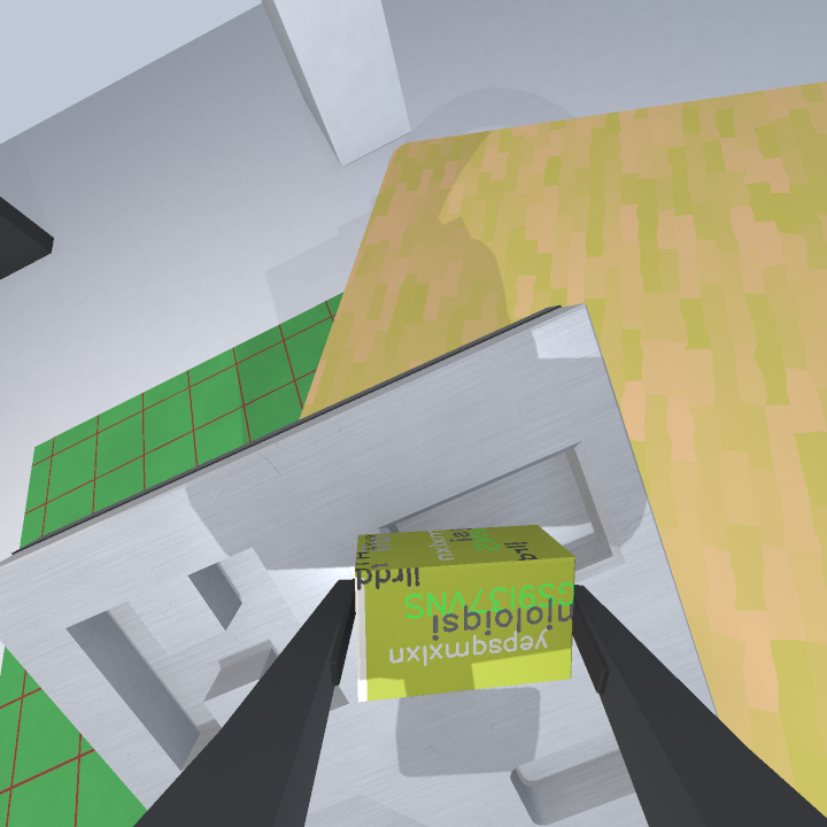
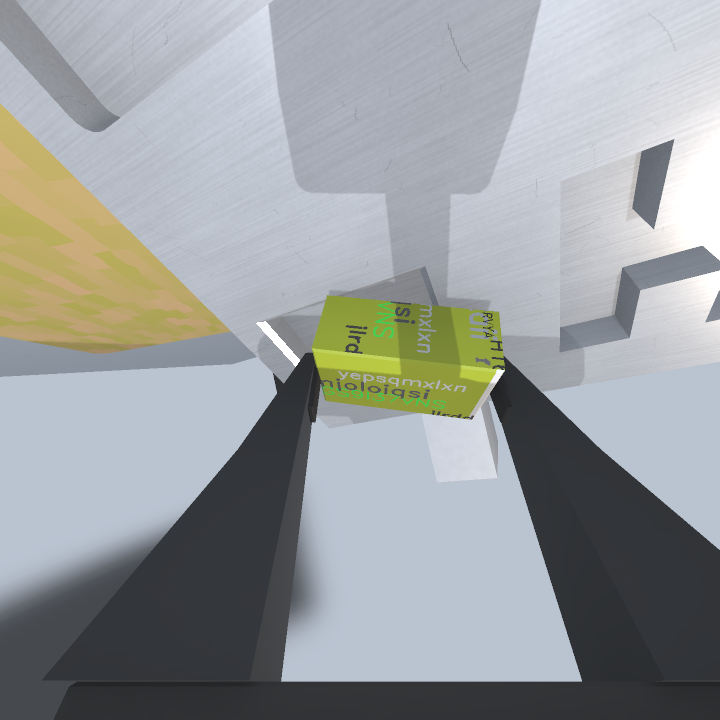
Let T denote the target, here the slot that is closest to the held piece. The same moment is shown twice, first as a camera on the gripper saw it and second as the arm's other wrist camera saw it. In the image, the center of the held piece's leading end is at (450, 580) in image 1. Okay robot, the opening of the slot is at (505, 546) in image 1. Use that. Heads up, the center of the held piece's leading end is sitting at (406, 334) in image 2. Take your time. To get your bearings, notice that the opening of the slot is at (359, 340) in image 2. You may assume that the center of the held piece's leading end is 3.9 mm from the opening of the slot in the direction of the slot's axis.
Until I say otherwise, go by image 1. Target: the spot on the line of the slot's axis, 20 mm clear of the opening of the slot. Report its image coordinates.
(528, 593)
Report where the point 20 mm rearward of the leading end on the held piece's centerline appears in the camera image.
(468, 627)
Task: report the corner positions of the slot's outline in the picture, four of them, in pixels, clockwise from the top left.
(387, 531), (577, 450), (617, 560), (439, 632)
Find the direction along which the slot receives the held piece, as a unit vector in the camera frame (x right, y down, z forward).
[-0.04, -0.22, 0.97]
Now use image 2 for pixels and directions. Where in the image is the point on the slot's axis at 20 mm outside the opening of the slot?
(353, 385)
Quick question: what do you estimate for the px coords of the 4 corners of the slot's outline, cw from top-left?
(264, 325), (420, 274), (449, 355), (317, 385)
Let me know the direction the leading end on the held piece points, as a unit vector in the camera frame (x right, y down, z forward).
[0.15, -0.83, 0.53]
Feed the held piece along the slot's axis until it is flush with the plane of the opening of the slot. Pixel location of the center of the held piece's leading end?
(406, 326)
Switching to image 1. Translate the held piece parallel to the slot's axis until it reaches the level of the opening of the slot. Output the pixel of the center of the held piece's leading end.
(448, 572)
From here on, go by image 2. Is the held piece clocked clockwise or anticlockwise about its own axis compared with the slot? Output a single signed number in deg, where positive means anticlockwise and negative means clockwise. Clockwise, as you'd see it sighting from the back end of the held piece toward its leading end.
-24
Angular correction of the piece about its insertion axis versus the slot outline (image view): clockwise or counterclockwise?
counterclockwise
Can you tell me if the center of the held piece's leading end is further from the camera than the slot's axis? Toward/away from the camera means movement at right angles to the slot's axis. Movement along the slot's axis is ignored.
no
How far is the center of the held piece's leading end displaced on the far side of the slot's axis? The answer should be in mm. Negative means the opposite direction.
-7.9
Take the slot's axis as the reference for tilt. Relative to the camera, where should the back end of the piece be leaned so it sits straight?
Toward the camera
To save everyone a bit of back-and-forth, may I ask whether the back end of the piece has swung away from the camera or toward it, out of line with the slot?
Away
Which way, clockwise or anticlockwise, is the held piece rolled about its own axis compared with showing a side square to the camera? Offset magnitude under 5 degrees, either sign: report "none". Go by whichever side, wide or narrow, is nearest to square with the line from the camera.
none
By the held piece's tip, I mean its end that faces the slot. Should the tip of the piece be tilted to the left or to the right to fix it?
The tip should be tilted to the left.
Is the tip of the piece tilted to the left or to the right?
The tip is tilted to the right.
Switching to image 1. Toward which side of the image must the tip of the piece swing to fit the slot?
Right
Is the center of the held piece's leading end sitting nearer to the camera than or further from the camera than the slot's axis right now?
further
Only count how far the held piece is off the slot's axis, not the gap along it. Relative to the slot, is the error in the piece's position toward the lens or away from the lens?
Away from the lens
